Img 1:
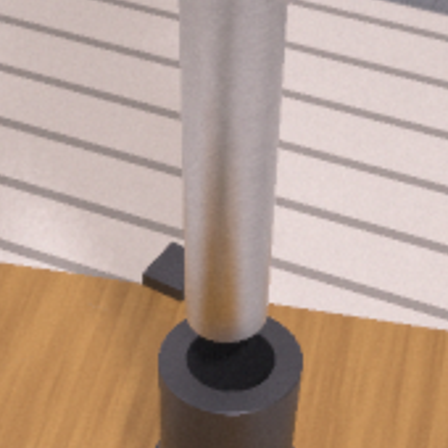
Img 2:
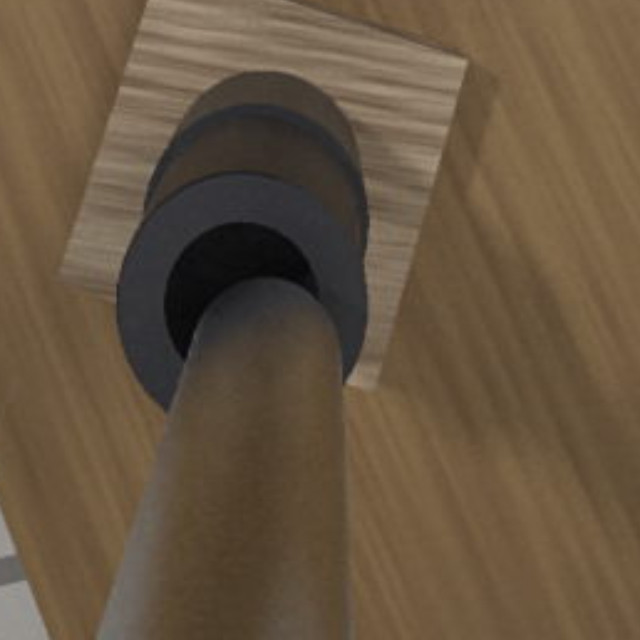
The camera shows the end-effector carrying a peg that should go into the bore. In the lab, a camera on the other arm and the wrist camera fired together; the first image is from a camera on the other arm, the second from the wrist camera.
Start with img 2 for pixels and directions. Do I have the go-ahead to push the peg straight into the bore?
No. Swing the peg's back end 3° away from the camera, pivoting on its leading end. Move the peg 4 mm left and 2 mm towards the camera. Then slide it straight in.
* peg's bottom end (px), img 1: x=226, y=311
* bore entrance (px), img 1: x=230, y=358
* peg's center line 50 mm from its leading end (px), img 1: x=230, y=137
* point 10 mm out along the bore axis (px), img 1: x=232, y=328
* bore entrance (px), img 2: x=241, y=304
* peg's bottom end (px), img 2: x=265, y=358
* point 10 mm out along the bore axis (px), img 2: x=237, y=331
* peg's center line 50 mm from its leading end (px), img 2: x=239, y=557
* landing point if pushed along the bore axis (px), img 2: x=269, y=326
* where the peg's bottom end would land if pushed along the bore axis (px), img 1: x=224, y=344
